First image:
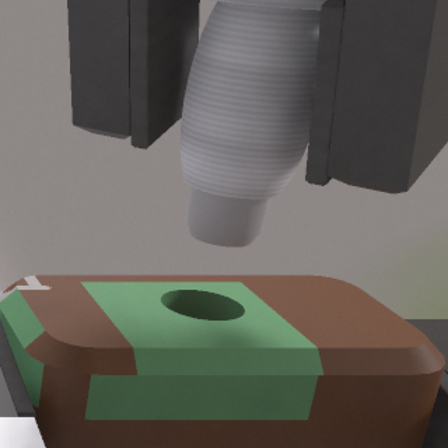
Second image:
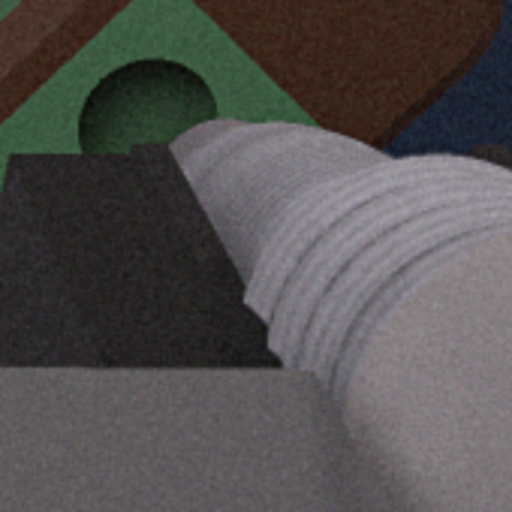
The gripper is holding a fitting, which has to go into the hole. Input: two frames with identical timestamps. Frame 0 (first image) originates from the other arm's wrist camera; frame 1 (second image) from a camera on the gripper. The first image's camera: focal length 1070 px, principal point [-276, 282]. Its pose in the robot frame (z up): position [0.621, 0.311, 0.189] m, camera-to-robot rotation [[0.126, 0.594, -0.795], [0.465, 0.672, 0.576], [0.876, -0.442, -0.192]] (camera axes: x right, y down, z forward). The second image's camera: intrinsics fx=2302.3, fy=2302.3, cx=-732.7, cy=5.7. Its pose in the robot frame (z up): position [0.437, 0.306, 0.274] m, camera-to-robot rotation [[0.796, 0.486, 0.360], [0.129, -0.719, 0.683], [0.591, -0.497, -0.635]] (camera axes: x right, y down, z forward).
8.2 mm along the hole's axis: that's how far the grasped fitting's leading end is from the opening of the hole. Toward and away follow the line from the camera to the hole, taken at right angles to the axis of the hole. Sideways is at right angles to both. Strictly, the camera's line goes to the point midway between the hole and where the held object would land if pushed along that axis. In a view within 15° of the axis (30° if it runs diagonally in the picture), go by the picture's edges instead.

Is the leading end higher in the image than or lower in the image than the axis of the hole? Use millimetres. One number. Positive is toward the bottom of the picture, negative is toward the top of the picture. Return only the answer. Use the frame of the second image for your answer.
0
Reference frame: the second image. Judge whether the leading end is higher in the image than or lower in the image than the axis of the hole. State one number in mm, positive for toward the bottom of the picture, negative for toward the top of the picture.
0
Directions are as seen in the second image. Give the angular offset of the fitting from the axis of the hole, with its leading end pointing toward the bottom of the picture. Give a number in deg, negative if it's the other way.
1.3
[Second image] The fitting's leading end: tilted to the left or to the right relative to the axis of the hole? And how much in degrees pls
1.3° left
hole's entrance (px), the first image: [202, 304]
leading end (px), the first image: [220, 237]
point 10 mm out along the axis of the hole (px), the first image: [218, 218]
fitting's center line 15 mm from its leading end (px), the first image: [251, 98]
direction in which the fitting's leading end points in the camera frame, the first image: [-0.03, 0.92, 0.38]
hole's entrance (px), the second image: [148, 125]
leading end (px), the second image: [209, 174]
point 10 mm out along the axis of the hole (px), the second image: [208, 176]
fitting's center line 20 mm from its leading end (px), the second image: [369, 291]
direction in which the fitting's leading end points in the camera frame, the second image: [0.00, -0.22, 0.97]
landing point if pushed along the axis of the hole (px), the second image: [159, 132]
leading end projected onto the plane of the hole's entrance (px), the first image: [207, 307]
